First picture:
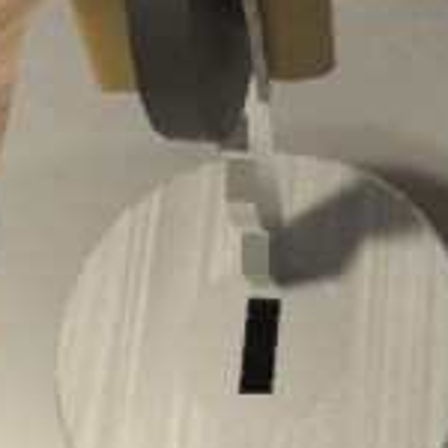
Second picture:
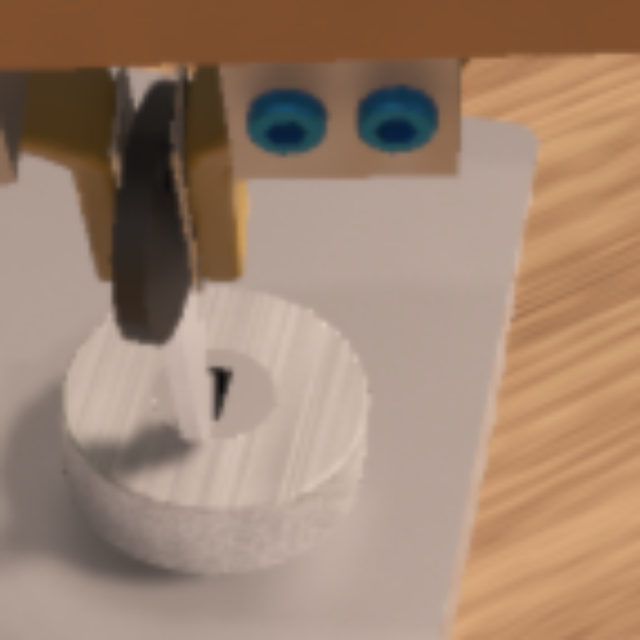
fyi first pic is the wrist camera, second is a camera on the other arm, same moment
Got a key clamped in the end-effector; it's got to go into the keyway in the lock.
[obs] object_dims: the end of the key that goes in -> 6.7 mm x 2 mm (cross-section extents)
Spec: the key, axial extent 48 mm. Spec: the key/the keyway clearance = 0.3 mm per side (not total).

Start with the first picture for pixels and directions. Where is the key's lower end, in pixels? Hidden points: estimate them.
(267, 276)
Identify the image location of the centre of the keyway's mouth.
(260, 345)
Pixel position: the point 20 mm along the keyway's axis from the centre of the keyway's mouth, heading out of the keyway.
(200, 260)
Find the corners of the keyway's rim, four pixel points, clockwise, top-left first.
(248, 297), (281, 298), (272, 395), (238, 393)
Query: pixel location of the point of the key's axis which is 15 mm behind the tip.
(247, 161)
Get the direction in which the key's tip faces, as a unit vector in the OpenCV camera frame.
[0.03, 0.60, 0.80]
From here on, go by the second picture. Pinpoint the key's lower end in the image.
(201, 426)
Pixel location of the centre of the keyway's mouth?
(214, 393)
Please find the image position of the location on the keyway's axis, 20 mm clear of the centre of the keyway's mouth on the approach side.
(217, 248)
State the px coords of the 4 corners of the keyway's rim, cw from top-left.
(209, 366), (233, 370), (219, 421), (194, 417)
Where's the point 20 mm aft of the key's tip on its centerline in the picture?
(181, 318)
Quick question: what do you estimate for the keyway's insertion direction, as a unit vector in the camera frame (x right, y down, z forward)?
[0.02, 0.59, 0.81]
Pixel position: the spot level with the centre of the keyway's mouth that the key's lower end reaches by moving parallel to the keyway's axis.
(201, 429)
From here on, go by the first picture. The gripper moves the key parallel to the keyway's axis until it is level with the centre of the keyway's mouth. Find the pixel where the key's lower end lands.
(268, 278)
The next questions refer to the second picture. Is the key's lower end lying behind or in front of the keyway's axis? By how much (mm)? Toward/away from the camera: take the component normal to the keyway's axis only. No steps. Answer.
5 mm in front
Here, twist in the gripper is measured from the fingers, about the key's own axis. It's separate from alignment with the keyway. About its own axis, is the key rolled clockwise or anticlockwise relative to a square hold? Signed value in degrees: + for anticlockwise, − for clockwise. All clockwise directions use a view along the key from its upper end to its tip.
-9
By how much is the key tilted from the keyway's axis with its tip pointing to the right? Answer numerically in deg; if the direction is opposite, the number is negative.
6
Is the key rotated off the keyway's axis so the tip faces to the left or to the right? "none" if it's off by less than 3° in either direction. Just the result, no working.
right
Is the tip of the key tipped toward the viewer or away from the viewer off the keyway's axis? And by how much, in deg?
12° away
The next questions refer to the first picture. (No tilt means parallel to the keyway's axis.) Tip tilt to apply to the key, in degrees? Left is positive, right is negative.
-4°
